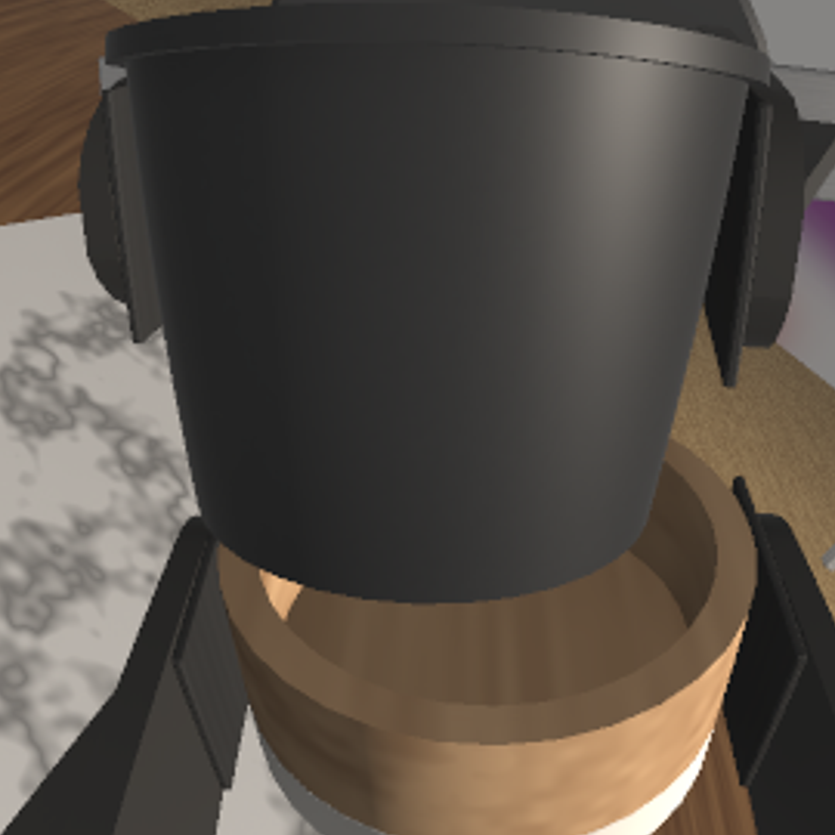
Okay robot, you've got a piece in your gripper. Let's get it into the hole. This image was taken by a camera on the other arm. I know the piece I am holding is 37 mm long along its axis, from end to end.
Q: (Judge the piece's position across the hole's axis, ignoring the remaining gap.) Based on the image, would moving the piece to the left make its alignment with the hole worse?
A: Yes

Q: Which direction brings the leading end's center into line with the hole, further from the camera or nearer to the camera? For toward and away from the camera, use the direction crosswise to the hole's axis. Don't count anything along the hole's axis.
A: further

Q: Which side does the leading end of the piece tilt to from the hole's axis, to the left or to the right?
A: left

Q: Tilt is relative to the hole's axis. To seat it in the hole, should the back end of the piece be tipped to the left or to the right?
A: left

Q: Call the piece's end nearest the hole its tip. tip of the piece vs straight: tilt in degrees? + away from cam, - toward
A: -12°

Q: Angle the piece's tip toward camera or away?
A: away
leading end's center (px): (423, 483)
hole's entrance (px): (488, 526)
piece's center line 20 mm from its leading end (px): (430, 256)
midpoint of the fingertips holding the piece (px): (412, 230)
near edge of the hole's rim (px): (497, 705)
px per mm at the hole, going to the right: 10.6
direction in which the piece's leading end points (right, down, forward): [-0.04, 0.95, 0.31]
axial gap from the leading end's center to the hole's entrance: 7 mm
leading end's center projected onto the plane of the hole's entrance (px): (425, 541)
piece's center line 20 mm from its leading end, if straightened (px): (417, 271)
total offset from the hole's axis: 6 mm
